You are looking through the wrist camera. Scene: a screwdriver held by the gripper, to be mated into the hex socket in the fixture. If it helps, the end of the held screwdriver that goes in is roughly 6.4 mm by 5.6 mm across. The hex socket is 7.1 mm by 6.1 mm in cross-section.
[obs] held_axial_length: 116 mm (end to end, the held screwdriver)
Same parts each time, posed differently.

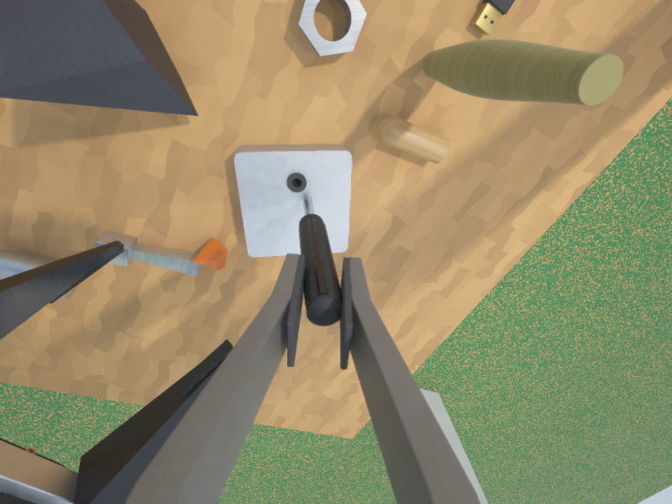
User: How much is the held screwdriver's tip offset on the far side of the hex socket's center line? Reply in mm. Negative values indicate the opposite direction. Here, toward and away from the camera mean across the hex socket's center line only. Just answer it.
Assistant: 11

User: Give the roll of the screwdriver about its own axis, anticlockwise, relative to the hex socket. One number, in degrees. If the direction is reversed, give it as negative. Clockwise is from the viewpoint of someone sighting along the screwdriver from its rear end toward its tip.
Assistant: -3
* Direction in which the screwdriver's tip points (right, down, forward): [-0.14, -0.52, 0.84]

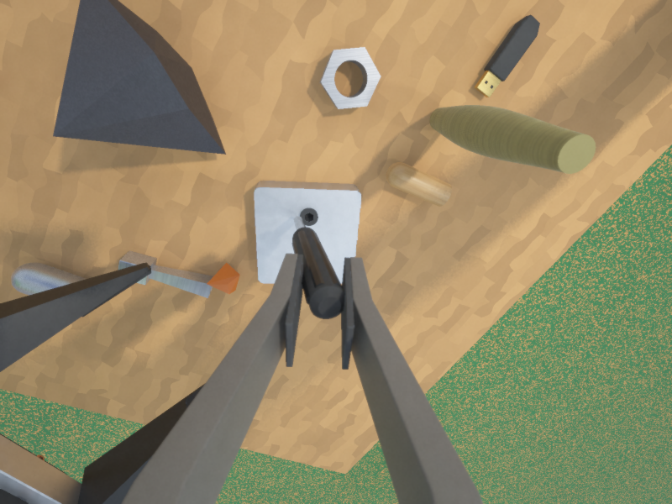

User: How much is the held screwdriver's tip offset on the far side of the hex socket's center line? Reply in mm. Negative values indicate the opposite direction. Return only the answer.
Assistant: -1
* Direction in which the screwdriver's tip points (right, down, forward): [-0.22, -0.36, 0.91]

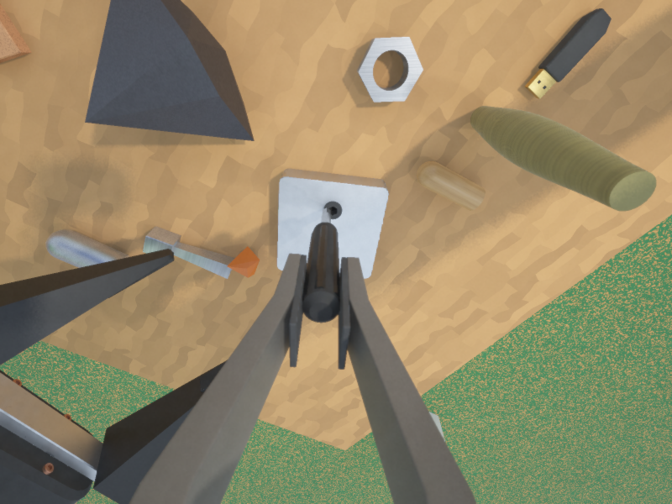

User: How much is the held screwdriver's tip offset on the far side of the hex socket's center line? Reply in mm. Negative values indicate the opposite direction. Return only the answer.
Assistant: 0
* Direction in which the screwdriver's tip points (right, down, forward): [-0.01, -0.42, 0.91]

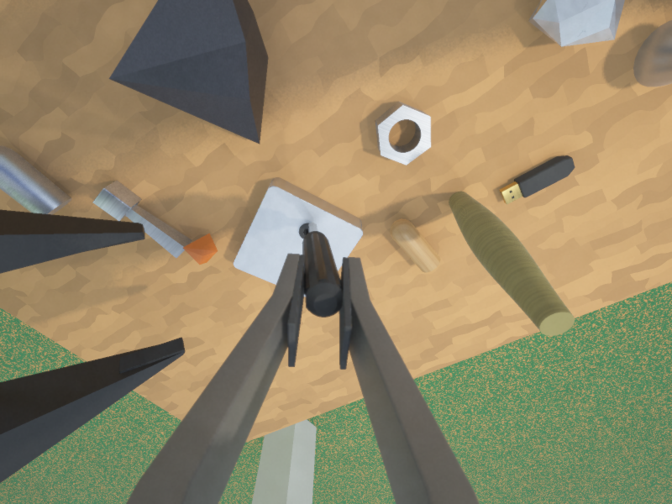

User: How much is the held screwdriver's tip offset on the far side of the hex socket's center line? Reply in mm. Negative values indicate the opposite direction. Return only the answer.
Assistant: -8
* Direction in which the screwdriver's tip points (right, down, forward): [-0.12, -0.31, 0.94]

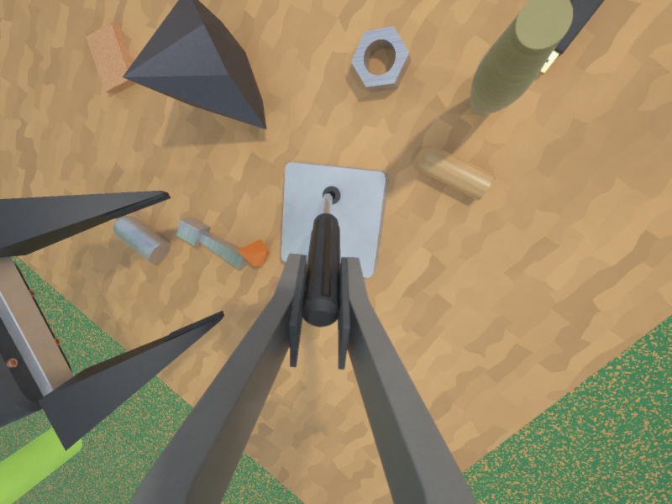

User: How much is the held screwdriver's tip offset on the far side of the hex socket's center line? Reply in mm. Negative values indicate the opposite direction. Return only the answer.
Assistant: -2
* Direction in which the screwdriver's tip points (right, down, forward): [0.00, -0.53, 0.85]

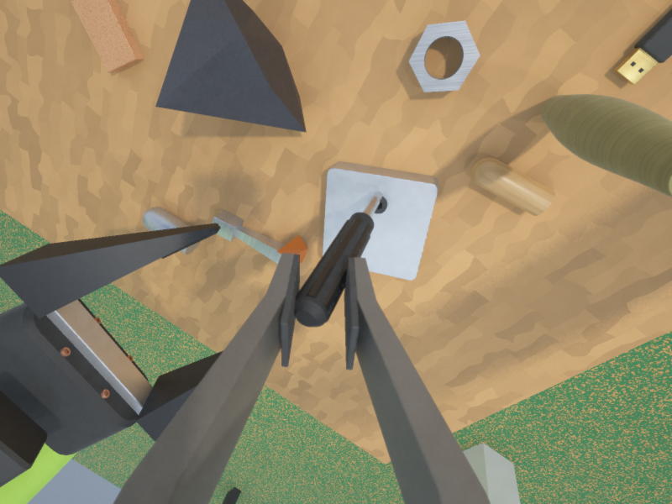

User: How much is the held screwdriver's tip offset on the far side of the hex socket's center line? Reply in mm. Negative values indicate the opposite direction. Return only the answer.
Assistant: -10
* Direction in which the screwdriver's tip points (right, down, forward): [0.34, -0.54, 0.77]

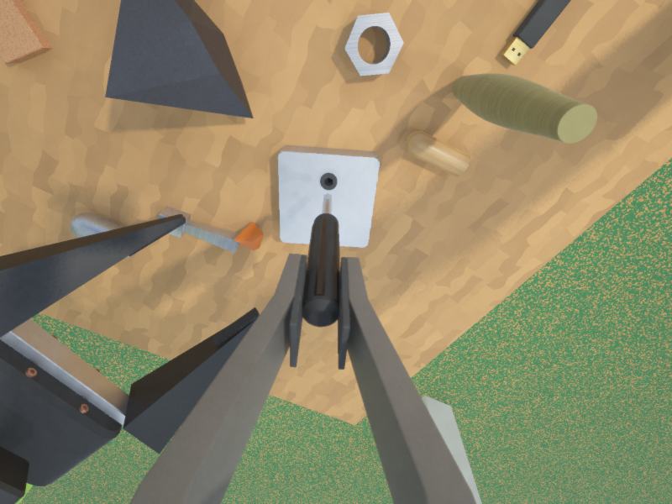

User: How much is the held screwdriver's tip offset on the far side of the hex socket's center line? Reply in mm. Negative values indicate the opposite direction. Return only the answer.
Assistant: 0
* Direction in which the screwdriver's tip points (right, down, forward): [0.00, -0.53, 0.85]

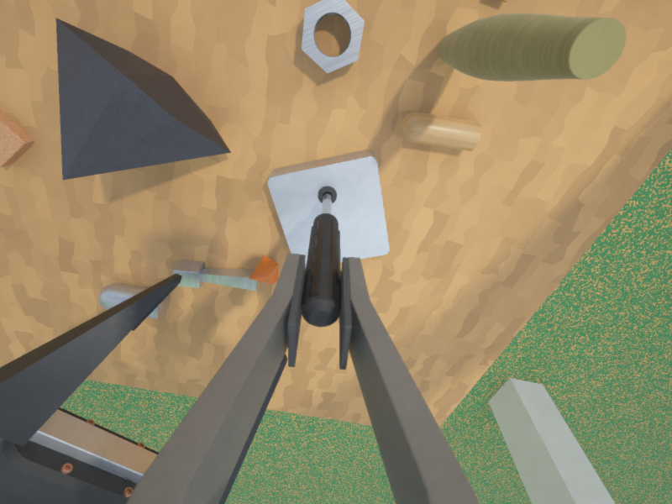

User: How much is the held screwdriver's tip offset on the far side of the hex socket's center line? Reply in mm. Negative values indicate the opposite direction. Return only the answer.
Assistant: 0

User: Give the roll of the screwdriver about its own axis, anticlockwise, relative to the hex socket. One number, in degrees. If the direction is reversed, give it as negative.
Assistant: 0
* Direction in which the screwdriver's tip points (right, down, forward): [0.00, -0.53, 0.85]
